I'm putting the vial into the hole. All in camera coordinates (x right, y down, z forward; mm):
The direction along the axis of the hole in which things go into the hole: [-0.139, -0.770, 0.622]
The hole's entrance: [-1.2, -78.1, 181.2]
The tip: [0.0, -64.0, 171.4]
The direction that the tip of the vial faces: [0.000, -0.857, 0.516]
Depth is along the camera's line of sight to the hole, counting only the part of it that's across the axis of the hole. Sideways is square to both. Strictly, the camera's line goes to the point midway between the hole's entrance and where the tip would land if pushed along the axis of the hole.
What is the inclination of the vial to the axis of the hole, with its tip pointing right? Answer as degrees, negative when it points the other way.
10
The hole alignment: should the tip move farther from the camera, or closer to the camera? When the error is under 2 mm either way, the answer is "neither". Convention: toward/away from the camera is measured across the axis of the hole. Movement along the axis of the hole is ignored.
neither
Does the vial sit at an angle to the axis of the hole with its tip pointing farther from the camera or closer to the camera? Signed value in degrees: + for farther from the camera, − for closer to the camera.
-6
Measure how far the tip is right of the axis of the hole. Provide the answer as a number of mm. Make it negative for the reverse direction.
-1.5
